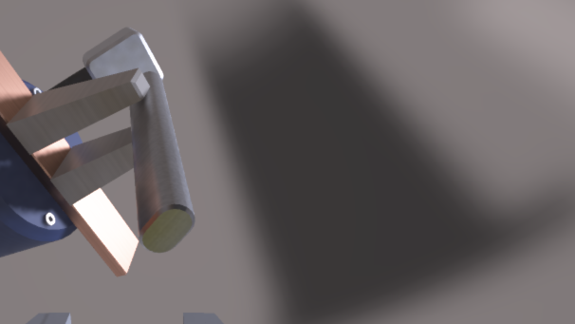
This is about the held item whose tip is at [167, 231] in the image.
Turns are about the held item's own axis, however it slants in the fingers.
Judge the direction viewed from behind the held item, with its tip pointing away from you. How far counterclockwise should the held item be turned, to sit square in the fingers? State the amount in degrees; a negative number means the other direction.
+25

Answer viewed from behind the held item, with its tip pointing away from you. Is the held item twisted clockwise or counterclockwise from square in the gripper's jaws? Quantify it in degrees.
clockwise, 25°

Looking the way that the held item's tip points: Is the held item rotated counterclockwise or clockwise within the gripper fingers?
clockwise
